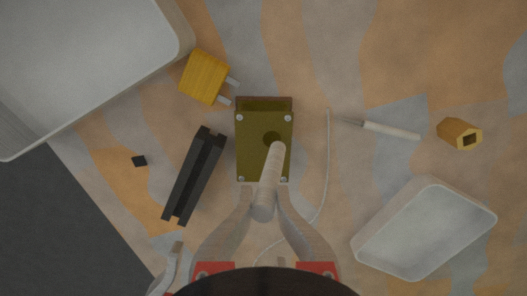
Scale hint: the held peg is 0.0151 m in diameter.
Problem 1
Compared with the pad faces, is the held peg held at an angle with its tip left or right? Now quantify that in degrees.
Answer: Right, 10 degrees
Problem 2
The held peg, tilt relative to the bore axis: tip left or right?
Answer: Right
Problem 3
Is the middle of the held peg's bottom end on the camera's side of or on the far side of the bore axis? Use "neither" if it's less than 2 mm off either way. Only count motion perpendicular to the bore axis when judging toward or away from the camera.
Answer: Far side
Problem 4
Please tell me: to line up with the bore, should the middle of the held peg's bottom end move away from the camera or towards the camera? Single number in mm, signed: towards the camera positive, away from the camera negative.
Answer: 4.1
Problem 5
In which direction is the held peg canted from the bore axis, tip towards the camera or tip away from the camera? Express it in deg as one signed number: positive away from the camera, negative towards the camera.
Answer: 1
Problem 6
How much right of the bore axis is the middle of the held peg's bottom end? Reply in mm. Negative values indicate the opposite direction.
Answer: 5.3
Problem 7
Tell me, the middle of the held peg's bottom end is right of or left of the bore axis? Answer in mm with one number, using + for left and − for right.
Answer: -5.3
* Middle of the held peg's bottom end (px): [278, 148]
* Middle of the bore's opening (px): [271, 139]
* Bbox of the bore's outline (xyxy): [262, 130, 281, 147]
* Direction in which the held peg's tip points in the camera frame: [0.17, -0.45, 0.88]
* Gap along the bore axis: 12.3 mm
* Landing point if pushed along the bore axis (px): [277, 142]
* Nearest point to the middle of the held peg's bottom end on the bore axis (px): [272, 144]
